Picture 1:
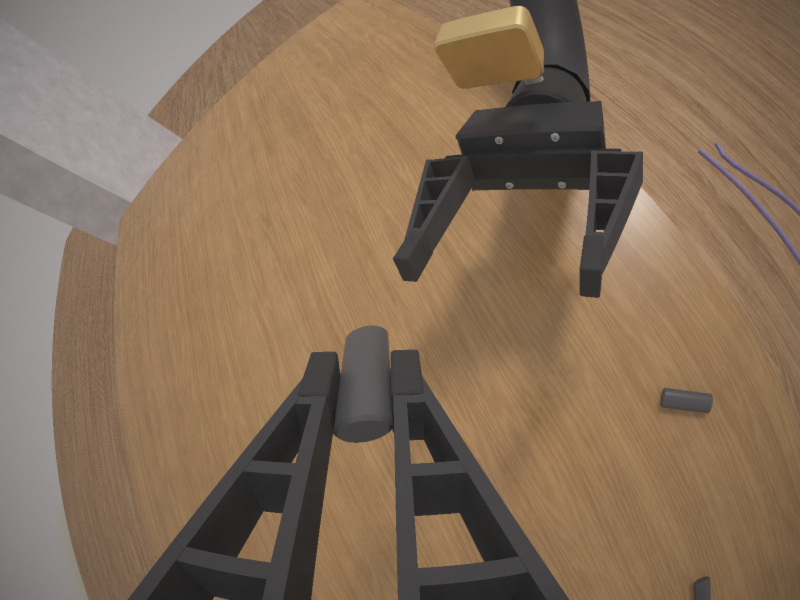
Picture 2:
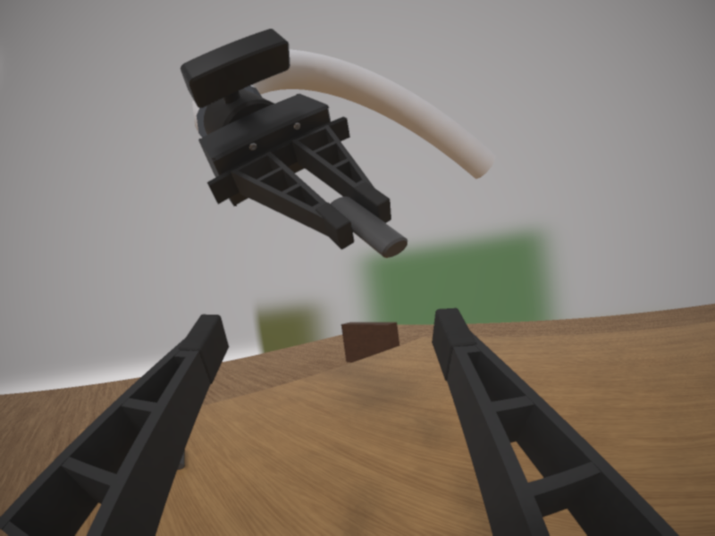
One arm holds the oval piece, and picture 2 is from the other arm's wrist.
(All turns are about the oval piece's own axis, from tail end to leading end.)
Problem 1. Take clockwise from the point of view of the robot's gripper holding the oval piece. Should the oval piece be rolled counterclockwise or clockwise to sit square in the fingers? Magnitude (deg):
clockwise, 14.1°
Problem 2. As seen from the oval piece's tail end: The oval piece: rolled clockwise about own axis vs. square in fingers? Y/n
no
